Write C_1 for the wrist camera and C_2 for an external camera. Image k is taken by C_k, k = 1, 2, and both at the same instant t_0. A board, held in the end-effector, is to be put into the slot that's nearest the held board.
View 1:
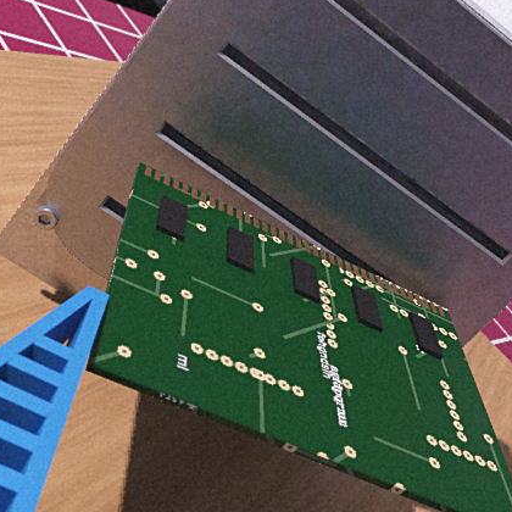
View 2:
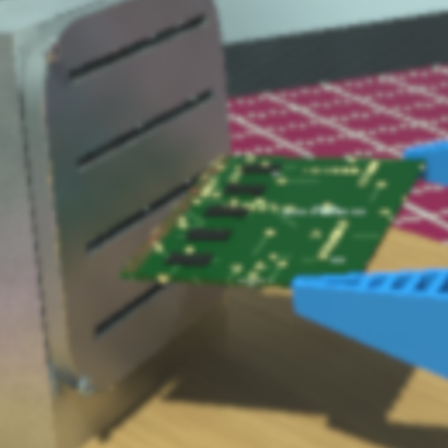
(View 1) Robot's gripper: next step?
Swing the board's rear end 4° left and 3° toward the camera, pivoting on its leading end. Roll it 7° clockwise, as seen from its rear end. Move the board 1.5 mm right. Then guide it straight in.
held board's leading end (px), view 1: (300, 242)
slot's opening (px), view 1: (307, 230)
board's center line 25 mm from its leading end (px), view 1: (310, 318)
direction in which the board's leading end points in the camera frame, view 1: [-0.05, -0.43, 0.90]
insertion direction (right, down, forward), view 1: [0.02, -0.39, 0.92]
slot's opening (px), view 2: (158, 205)
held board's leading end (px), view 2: (173, 212)
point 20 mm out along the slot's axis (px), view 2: (228, 210)
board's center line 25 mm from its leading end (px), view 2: (265, 215)
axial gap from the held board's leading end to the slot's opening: 4.6 mm
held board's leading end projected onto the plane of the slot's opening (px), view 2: (157, 211)
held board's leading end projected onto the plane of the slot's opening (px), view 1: (300, 231)
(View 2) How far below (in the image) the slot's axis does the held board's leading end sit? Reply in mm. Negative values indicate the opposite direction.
1.4
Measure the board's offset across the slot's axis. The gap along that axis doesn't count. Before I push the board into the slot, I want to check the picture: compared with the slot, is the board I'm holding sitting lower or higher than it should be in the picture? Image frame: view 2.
lower
